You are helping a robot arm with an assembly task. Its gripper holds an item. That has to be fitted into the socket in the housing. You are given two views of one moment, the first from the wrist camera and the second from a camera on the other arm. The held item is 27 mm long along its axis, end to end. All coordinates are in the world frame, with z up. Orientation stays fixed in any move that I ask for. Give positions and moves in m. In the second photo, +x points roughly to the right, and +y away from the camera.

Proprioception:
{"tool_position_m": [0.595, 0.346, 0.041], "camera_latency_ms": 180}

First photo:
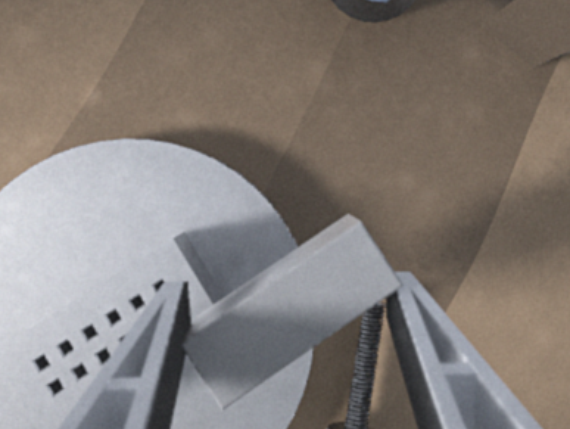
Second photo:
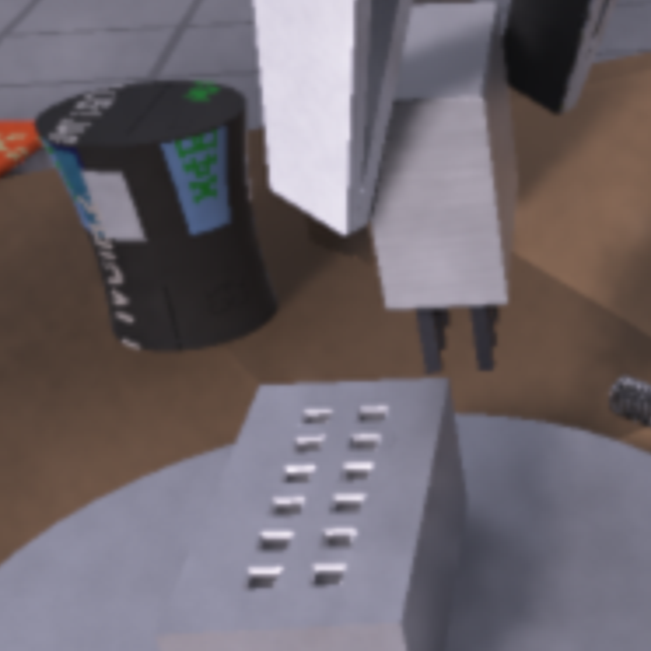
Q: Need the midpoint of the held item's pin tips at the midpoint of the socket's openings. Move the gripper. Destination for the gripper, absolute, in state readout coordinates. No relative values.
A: [0.584, 0.313, 0.041]
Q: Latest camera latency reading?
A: 180 ms
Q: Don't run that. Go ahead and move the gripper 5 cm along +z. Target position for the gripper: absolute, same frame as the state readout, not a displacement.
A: [0.595, 0.346, 0.091]
